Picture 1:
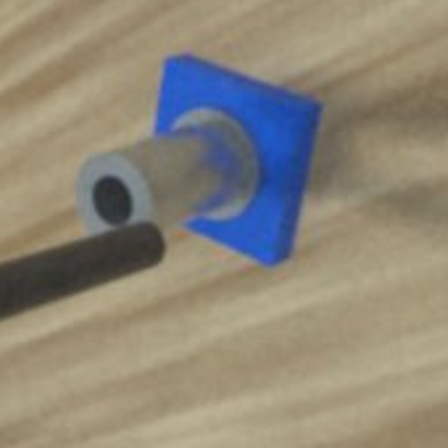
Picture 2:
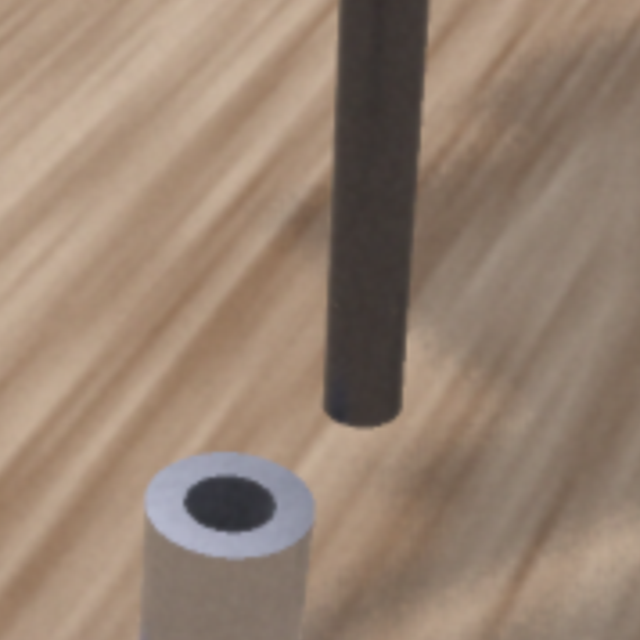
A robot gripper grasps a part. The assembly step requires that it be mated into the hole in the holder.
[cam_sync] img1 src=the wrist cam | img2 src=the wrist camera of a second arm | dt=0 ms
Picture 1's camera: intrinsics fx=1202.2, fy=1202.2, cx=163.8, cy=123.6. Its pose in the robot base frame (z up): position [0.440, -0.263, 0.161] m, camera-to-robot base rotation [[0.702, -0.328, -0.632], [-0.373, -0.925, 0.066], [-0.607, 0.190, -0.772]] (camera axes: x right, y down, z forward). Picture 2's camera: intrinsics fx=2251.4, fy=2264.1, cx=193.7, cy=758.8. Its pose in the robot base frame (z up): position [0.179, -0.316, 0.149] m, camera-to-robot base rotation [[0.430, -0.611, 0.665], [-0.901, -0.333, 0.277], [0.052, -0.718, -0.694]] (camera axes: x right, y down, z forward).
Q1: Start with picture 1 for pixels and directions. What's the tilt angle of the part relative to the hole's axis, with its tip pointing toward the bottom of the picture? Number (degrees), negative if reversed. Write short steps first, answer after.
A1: Tip at (146, 244)
20 mm back along its center line: (42, 277)
If it were straight, that would be at (46, 287)
The difference has a component of 10.1 px toward the top of the picture
At about 8.12 px/mm, that's 10.1 / 8.12 = 1.2 mm
Its tail end leans asin(1.2 / 20) = 3° that way, so its tip points toward the bottom of the picture
So: 3
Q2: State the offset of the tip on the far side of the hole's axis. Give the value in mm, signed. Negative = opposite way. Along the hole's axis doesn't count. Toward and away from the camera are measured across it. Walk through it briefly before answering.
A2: Picture 1: tip at (146, 244), hole at (112, 200)
Picture 2: tip at (362, 405), hole at (230, 503)
Let g be the gap along the axis, d the offset away from picture 1's camera, and s the offset downward in picture 1
s ≈ 7.5 mm
In picture 1 it looks -2.3 mm out along the axis: 0.68 g + 0.73 d - 0.02 s = -2.3
In picture 2 it looks 9.0 mm out along the axis: 0.79 g - 0.56 d - 0.23 s = 9.0
Solving: g = 6.9 mm, d = -9.4 mm
So: -9.4
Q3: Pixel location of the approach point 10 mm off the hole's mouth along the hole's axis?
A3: (66, 217)
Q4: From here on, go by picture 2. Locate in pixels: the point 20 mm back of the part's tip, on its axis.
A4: (374, 188)
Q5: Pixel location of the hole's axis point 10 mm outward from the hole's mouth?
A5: (237, 405)
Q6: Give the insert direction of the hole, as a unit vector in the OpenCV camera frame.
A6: [-0.05, 0.72, 0.69]
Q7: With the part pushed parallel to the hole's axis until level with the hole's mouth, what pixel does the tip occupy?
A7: (353, 471)
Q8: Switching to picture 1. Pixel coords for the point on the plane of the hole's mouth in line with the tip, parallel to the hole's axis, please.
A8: (176, 231)
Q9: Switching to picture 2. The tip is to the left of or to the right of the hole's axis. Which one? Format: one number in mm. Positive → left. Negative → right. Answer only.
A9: -10.2
